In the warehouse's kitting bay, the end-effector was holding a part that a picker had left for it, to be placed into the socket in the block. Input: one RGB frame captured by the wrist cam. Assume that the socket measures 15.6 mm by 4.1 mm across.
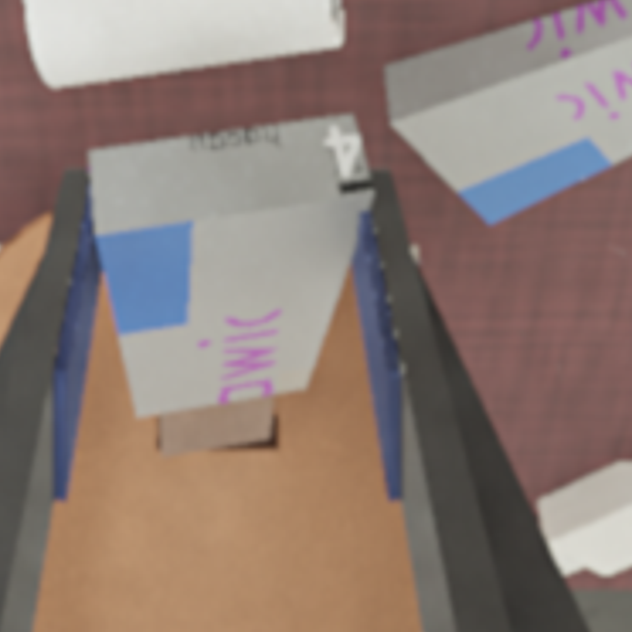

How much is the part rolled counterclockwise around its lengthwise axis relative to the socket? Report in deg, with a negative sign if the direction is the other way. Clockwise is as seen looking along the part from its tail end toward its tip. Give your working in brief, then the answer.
Across its tip, its midline runs from [162, 447] to [265, 429]
Matched to the socket, that would run from [162, 437] to [266, 439]
So it's rolled about 10° counterclockwise
Answer: +10
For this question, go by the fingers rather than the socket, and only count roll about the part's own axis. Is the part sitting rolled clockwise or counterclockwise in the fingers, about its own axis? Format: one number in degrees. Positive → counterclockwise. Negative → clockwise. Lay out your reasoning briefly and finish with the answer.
Across its tip, its midline runs from [162, 447] to [265, 429]
Square in the fingers, that would run from [162, 437] to [266, 439]
So it's rolled about 10° counterclockwise
Answer: +10
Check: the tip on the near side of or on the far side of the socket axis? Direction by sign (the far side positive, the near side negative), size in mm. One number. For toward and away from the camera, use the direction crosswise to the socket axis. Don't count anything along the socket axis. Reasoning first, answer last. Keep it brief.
Tip at [214, 438], socket at [218, 431]
Gap along the axis ≈ 1.7 mm
Pushed straight in, it lands at [214, 445]
Its miss has a component of 13.8 px to the near side
Scale that way ≈ 9.0 px/mm
Offset = 13.8 / 9.0 = 1.5 mm
Answer: -1.5
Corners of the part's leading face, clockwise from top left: [161, 438], [263, 420], [266, 439], [163, 457]
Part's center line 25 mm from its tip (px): [220, 333]
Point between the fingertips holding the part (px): [227, 199]
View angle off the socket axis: 24 degrees
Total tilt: 2 degrees
